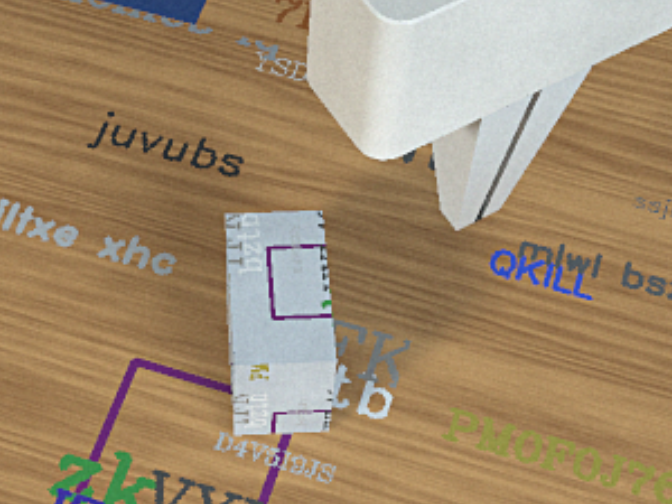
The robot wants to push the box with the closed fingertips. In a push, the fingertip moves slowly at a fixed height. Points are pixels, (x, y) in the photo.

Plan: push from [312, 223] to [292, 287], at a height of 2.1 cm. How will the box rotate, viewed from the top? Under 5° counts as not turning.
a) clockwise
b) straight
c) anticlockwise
b
